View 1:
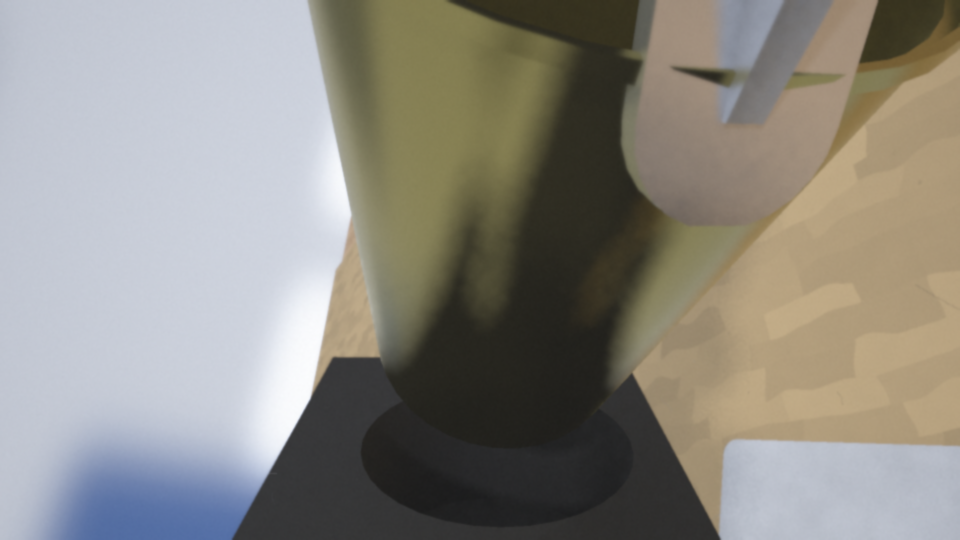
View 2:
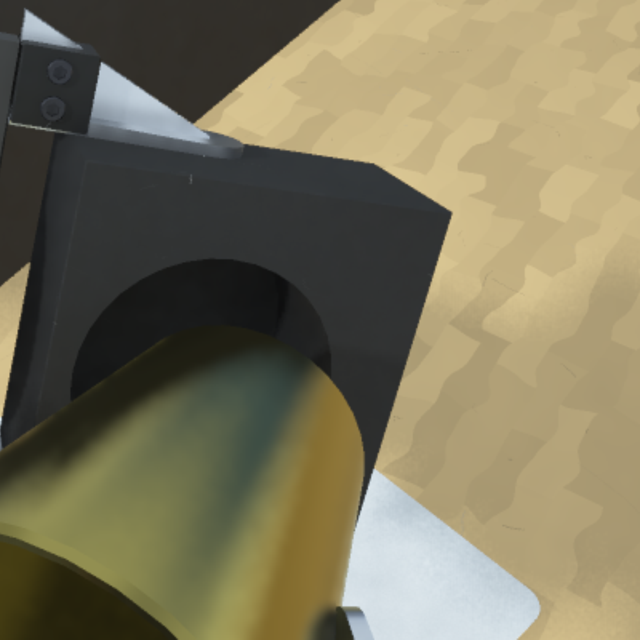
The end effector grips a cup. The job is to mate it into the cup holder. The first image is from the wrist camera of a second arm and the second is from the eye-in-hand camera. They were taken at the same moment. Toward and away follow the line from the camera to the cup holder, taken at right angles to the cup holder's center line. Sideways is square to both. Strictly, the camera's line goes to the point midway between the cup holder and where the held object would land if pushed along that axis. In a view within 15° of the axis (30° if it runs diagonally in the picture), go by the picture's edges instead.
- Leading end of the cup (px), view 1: (498,336)
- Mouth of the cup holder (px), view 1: (496,440)
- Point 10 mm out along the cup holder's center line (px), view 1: (497,398)
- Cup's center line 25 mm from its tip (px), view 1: (520,257)
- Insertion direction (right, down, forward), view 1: [-0.01, 0.96, 0.28]
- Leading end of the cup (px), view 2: (236,441)
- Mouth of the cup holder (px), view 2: (203,384)
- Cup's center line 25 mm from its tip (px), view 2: (190,511)
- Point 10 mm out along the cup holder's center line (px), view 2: (216,406)
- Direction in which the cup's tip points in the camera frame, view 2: [0.45, -0.31, 0.84]
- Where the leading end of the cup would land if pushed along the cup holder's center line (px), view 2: (202,384)
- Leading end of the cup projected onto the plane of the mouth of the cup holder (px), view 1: (496,441)
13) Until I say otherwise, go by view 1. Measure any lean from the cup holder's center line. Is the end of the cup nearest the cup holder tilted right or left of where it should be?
left
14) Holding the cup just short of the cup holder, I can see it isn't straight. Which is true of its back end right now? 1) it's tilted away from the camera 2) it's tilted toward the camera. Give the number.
2
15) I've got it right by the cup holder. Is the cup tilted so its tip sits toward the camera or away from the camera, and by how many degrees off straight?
Tip away from the camera, 34°
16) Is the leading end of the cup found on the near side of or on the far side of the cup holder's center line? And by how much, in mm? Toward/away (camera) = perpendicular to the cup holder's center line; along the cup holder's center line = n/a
0 mm
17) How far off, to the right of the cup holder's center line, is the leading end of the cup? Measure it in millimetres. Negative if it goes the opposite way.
0
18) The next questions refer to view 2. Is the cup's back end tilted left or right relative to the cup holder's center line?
Left
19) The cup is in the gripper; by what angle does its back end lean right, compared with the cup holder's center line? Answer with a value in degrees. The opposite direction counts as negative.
-31
